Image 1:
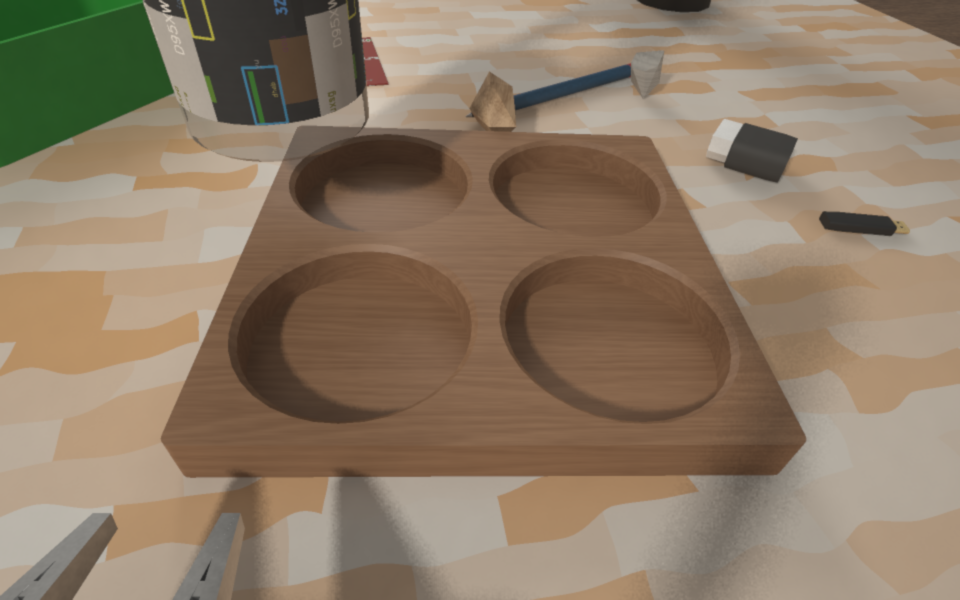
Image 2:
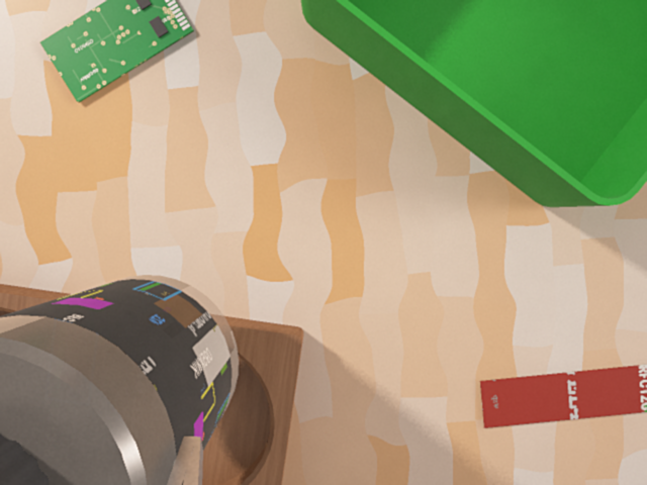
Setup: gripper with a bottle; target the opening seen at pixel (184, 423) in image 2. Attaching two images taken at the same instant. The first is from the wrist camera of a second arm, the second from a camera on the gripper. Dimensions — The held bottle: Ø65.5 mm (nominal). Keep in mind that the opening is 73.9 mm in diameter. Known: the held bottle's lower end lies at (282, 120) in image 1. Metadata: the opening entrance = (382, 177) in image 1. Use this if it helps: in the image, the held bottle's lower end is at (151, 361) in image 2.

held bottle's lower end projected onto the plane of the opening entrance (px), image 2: (175, 341)
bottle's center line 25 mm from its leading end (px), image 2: (124, 384)
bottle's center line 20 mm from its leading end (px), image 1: (270, 66)

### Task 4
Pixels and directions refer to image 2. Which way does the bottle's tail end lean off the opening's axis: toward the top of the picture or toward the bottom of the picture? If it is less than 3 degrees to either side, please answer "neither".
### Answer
neither
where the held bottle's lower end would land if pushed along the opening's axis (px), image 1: (296, 186)

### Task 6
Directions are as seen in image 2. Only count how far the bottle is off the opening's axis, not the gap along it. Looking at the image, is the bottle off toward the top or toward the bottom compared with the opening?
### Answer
It's off toward the top of the image.
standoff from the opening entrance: 29.2 mm
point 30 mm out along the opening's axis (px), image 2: (161, 456)
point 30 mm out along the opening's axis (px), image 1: (376, 111)
